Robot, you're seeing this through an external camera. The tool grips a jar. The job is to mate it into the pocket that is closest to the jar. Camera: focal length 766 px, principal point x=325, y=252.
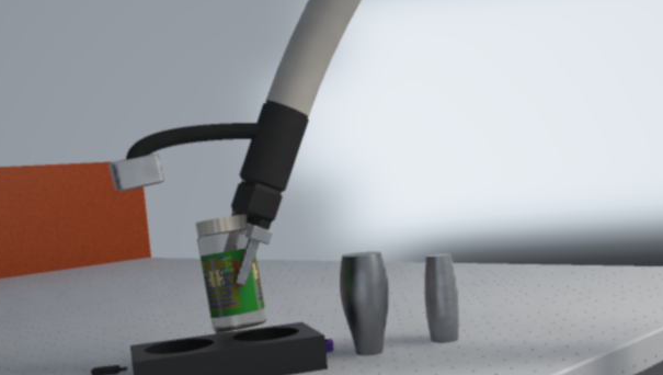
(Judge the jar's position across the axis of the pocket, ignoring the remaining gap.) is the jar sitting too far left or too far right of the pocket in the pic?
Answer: too far left
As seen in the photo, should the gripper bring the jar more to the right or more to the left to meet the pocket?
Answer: It should bring it more to the right.
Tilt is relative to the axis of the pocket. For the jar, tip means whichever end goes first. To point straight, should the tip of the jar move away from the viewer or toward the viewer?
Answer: away
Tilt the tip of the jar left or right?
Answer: Left
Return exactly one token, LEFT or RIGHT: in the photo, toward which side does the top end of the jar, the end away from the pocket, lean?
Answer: LEFT
